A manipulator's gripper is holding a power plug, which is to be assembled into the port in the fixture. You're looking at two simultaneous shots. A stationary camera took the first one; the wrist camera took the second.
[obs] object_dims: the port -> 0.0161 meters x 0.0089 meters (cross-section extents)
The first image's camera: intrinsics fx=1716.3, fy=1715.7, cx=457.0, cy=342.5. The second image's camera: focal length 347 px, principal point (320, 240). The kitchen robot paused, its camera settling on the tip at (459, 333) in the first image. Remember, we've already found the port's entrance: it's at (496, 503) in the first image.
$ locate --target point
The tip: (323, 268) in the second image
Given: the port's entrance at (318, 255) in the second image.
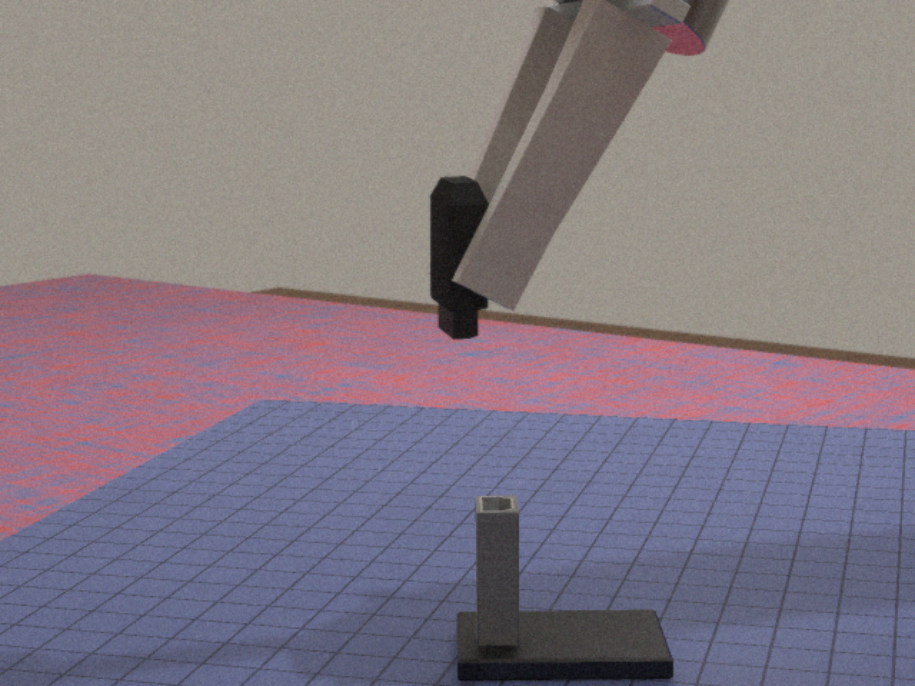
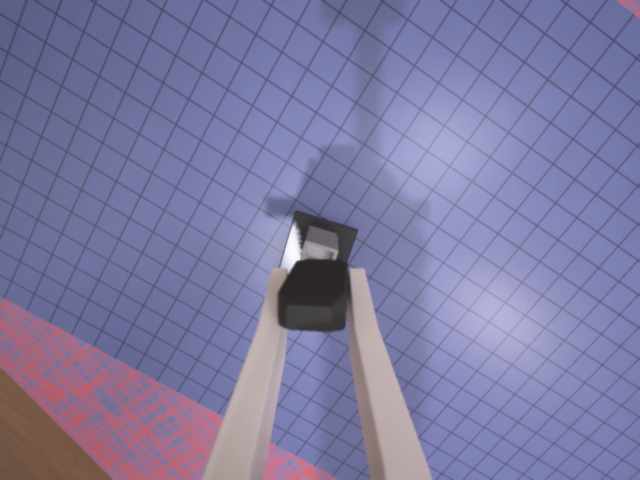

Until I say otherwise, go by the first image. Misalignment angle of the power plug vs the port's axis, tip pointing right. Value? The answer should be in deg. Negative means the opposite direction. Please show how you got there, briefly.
Tip at (459, 333)
30 mm back along its center line: (459, 235)
If it were straight, that would be at (458, 234)
The difference has a component of 0.8 px right
At about 3.33 px/mm, that's 0.8 / 3.33 = 0.2 mm
Its back end leans asin(0.2 / 30) = 0° that way
=> 0

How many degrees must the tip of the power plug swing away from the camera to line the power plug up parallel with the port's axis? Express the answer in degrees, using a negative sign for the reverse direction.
-4

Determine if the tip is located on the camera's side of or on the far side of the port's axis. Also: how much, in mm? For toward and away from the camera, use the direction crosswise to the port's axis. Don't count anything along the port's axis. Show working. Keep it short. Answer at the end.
The first image: tip at (459, 333), port at (496, 503)
The second image: tip at (323, 268), port at (318, 255)
Let g be the gap along the axis, d the offset away from the first image's camera, and s the offset to the right in the first image
s ≈ -11.1 mm
In the first image it looks 51.8 mm out along the axis: 0.96 g + 0.27 d = 51.8
In the second image it looks 2.6 mm across the axis (right is positive): 0.98 d - 0.2 s = 2.6
Solving: g = 53.8 mm, d = 0.4 mm
=> Far side, 0.4 mm

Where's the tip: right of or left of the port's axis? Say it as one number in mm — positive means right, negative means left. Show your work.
Tip at (459, 333), port at (496, 503)
Gap along the axis ≈ 53.6 mm
Pushed straight in, it lands at (460, 503)
Its miss has a component of 36.0 px left
Scale that way ≈ 3.23 px/mm
Offset = 36.0 / 3.23 = 11.1 mm
=> -11.1

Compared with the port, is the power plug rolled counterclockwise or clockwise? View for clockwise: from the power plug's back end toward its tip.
Counterclockwise
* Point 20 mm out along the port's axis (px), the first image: (496, 440)
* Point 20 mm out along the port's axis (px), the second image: (317, 266)
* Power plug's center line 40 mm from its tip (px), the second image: (311, 308)
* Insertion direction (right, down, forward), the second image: [0.03, -0.24, 0.97]
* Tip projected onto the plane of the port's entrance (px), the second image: (325, 238)
